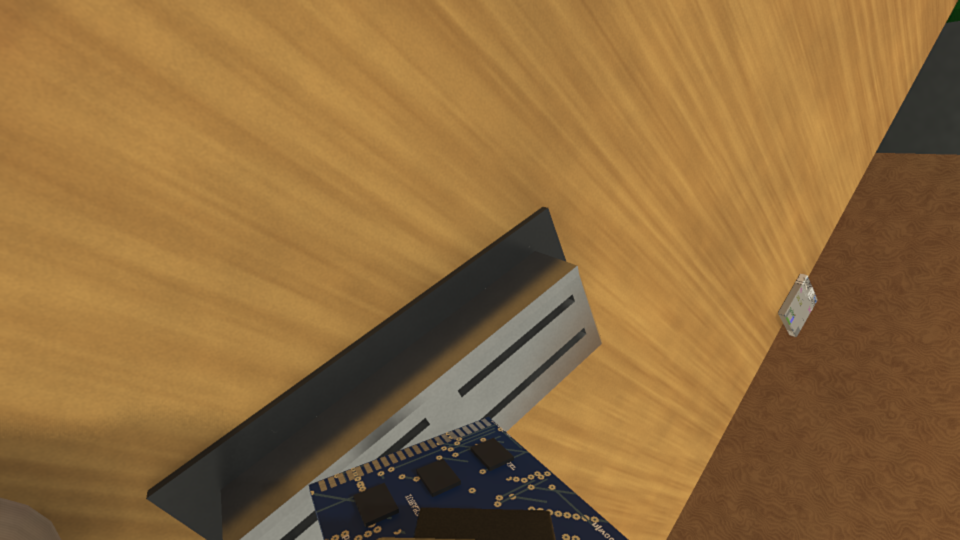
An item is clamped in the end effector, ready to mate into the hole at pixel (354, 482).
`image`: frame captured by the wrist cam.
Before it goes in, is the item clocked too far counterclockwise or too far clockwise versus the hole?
clockwise
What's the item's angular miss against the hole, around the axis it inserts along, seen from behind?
26.7 degrees clockwise
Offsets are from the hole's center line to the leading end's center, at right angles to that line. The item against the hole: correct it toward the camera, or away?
away
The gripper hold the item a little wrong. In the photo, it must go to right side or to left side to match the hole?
Left side
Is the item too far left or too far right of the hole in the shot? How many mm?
Right, 15 mm
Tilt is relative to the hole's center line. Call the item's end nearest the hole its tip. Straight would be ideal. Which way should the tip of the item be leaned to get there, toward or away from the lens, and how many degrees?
Toward the lens, 4.8°
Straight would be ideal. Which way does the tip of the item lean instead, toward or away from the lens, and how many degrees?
Away from the lens, 4.8°
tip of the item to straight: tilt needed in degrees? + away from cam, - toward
-4.8°
